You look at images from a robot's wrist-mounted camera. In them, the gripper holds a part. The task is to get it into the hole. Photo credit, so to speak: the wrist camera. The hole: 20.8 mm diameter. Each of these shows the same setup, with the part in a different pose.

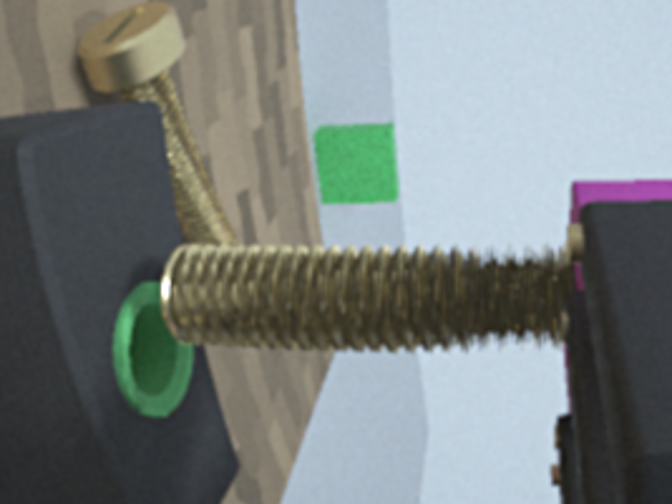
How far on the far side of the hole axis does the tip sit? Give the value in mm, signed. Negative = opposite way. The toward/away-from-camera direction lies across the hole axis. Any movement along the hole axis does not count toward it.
-10

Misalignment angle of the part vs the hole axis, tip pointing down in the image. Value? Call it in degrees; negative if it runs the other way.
0.0

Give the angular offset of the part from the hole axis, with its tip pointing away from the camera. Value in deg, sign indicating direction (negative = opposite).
0.0

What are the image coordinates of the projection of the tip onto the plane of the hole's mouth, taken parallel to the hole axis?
(137, 291)

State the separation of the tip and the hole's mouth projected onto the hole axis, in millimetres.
12

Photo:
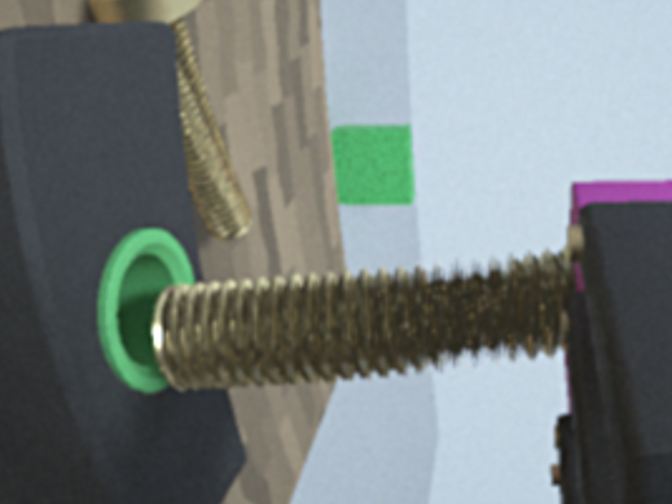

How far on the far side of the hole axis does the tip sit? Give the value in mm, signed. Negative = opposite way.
5

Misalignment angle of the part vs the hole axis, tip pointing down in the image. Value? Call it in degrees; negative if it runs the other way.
7.4

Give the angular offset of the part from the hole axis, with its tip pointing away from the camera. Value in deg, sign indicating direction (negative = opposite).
-4.7

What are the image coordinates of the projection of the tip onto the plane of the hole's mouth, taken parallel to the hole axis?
(169, 336)

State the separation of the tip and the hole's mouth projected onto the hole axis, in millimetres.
2

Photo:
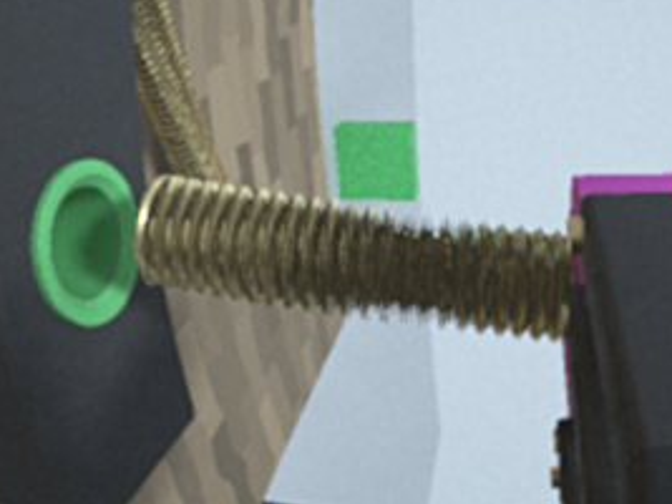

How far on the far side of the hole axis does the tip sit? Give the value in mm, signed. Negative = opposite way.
4

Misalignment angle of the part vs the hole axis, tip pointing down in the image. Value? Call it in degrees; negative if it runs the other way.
-6.4

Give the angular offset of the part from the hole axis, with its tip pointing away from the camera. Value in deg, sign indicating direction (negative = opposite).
-10.5

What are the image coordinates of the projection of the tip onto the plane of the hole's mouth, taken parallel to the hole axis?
(109, 225)

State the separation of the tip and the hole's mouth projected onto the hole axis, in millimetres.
12

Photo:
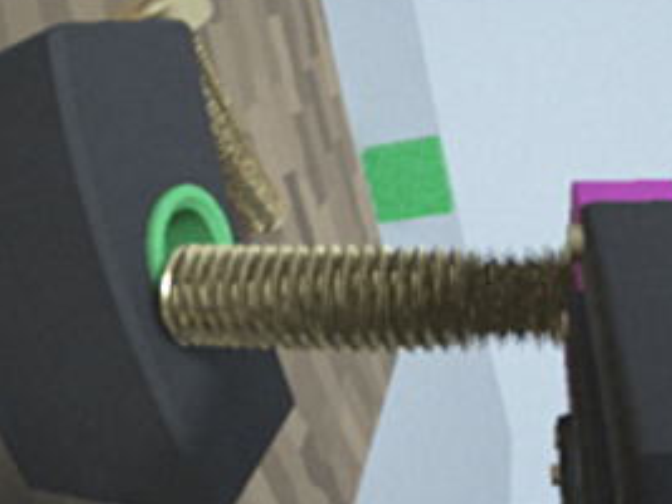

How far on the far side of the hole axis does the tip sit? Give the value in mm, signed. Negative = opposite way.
-9

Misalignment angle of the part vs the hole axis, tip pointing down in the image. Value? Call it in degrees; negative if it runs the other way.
-7.1

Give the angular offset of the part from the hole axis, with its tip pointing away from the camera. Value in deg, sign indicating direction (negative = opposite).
-5.8

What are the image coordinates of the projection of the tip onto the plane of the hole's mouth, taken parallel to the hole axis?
(178, 294)

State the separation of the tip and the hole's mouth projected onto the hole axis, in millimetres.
2

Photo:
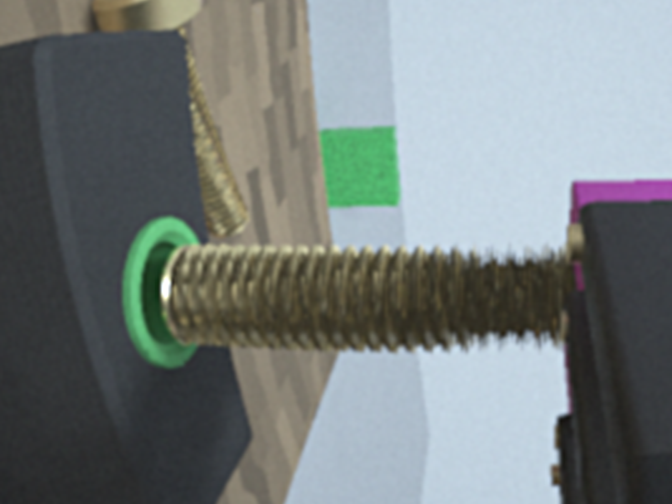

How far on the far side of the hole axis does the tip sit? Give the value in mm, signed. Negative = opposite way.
0

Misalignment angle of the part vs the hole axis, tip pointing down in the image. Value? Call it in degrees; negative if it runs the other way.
0.0

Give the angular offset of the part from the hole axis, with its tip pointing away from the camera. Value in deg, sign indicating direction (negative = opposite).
0.0

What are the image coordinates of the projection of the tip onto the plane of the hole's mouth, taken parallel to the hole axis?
(174, 293)

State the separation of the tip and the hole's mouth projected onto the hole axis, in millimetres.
3

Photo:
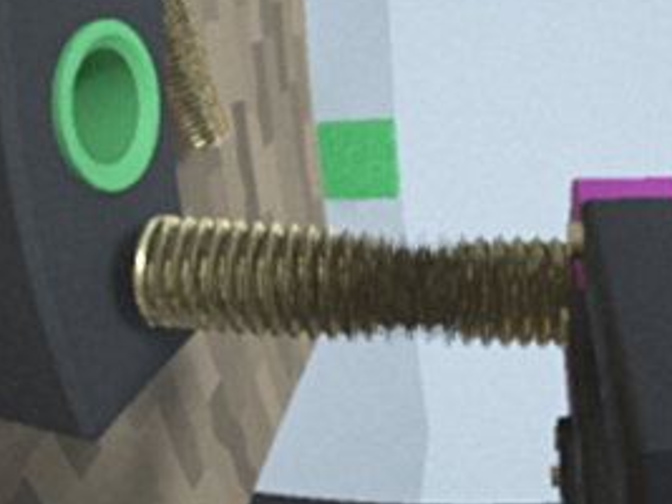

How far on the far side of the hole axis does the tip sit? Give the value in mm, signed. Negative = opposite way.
4

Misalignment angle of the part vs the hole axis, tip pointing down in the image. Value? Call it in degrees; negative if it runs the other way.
-4.4

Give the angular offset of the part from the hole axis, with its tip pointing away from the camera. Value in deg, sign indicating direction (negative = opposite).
-8.4

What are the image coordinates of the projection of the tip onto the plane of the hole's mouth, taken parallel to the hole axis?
(132, 268)

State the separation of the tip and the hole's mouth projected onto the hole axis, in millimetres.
5
